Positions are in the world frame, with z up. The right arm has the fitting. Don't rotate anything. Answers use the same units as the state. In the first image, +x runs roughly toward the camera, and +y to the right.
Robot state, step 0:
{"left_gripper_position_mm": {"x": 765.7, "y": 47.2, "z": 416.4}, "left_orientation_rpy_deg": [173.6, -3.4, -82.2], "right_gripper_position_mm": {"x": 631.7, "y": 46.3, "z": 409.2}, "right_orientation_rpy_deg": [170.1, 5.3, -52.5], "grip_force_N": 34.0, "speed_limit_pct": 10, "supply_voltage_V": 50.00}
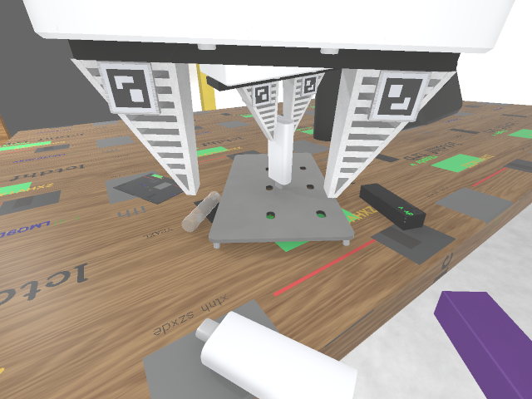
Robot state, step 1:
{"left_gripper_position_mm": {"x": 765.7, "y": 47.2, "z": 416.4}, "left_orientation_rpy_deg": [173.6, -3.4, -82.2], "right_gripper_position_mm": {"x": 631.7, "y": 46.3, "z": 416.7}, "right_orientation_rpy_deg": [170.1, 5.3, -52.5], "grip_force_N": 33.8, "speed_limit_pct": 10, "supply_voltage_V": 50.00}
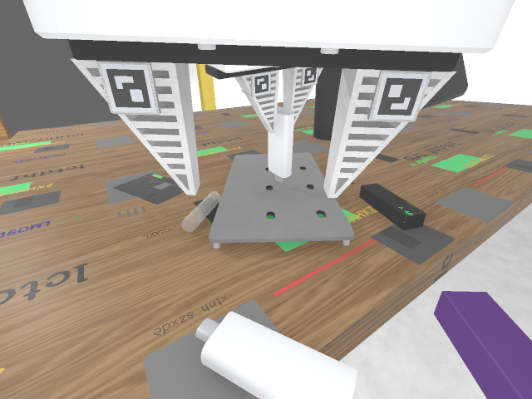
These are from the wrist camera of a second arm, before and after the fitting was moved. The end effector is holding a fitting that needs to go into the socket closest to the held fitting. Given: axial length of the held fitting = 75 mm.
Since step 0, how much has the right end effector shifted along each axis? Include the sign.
{"x": 0.0, "y": 0.0, "z": 7.5}

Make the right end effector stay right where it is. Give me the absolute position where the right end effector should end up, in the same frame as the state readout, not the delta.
{"x": 631.7, "y": 46.3, "z": 416.7}
